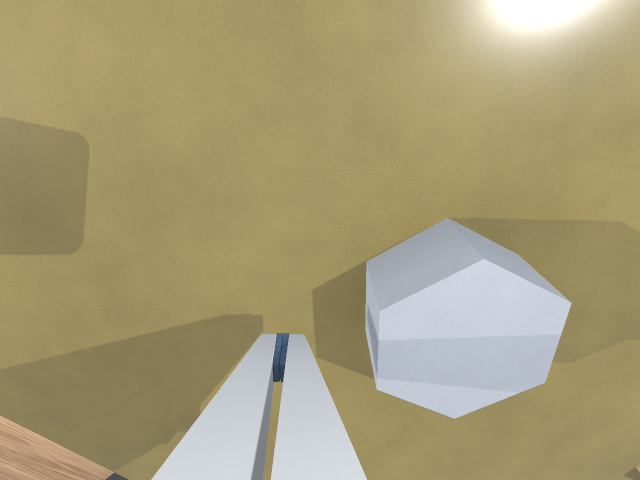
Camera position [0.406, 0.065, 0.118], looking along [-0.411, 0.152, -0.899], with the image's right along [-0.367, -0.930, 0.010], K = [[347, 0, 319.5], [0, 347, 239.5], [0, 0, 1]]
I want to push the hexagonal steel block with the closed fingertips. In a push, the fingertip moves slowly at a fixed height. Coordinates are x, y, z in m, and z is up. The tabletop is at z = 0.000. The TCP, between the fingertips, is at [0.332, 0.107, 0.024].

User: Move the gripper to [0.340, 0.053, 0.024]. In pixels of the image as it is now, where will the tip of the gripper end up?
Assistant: [430, 272]

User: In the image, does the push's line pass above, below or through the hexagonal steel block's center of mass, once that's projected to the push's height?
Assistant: Above it

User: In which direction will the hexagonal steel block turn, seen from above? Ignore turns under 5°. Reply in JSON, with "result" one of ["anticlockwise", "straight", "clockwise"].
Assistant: {"result": "clockwise"}
